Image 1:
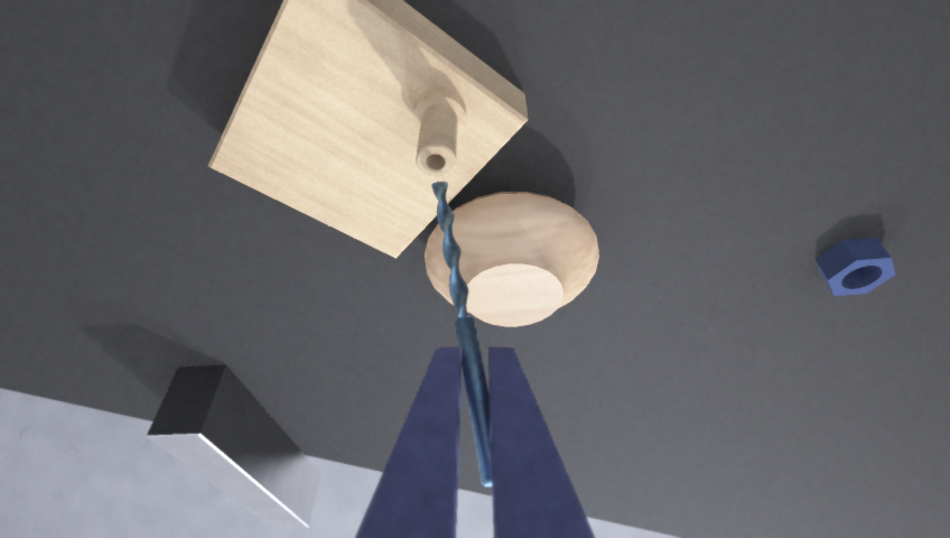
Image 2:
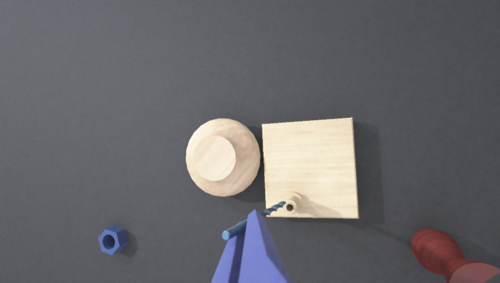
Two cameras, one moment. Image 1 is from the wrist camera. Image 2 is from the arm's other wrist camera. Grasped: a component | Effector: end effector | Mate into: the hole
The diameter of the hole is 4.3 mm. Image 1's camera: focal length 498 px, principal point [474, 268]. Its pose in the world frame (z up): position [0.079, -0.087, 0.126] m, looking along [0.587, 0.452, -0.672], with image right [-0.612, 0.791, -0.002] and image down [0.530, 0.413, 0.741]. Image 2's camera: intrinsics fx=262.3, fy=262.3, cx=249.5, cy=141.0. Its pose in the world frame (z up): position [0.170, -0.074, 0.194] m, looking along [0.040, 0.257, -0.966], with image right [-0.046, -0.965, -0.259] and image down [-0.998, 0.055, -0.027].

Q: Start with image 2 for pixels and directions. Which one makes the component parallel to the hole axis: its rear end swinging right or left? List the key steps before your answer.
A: Leading end at [283, 203]
50 mm back along its center line: [242, 226]
If it were straight, that would be at [267, 228]
The difference has a component of 25.5 px left
At about 2.35 px/mm, that's 25.5 / 2.35 = 10.9 mm
Its rear end leans asin(10.9 / 50) = 13° that way, so its leading end points right
Final answer: Right
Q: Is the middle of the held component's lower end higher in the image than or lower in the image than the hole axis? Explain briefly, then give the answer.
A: Leading end at [283, 203], hole at [289, 207]
Gap along the axis ≈ 2.2 mm
Pushed straight in, it lands at [284, 202]
Its miss has a component of 4.6 px up in the image
Scale that way ≈ 1.69 px/mm
Offset = 4.6 / 1.69 = 2.7 mm
Final answer: Higher
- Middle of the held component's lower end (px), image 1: [439, 184]
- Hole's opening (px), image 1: [435, 162]
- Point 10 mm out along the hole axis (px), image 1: [433, 191]
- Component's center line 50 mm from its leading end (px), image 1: [478, 400]
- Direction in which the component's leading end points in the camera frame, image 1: [-0.17, -0.81, 0.56]
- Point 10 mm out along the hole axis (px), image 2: [287, 211]
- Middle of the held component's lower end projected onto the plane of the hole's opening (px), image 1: [440, 177]
